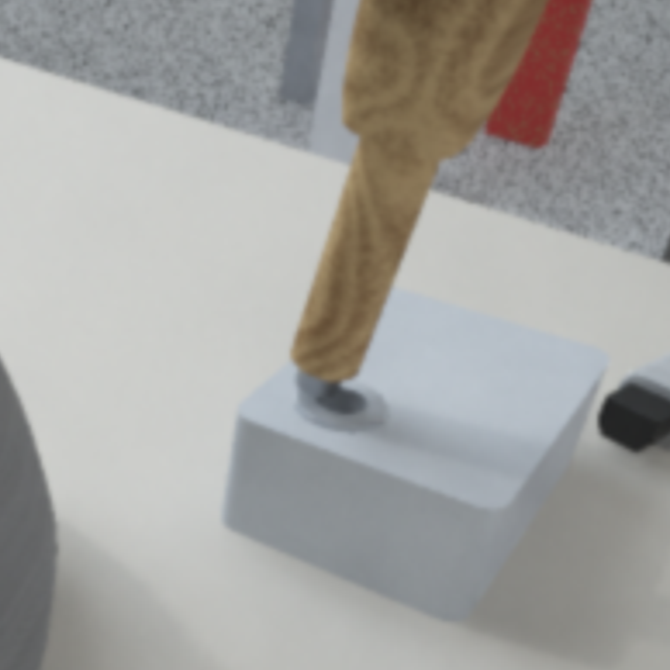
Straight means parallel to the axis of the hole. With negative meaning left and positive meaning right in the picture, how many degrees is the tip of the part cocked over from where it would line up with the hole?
-6.6°
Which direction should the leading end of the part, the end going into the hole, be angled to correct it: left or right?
right
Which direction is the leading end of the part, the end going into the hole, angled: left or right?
left
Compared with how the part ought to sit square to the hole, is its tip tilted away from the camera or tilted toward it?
Away from the camera
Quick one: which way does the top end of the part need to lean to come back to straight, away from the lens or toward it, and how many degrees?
Away from the lens, 4.4°
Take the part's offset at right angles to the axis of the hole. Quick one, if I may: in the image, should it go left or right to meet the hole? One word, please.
right
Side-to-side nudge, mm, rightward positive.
5 mm
